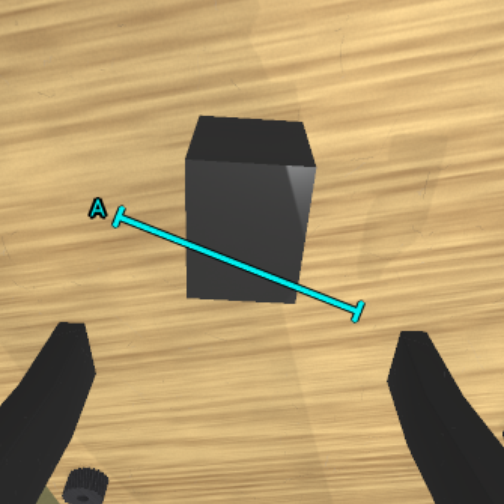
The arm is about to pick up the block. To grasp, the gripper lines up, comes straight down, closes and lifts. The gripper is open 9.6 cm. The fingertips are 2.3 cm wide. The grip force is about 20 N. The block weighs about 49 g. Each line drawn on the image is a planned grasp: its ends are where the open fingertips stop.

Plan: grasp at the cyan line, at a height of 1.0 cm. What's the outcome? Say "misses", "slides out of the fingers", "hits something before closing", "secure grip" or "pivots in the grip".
slides out of the fingers
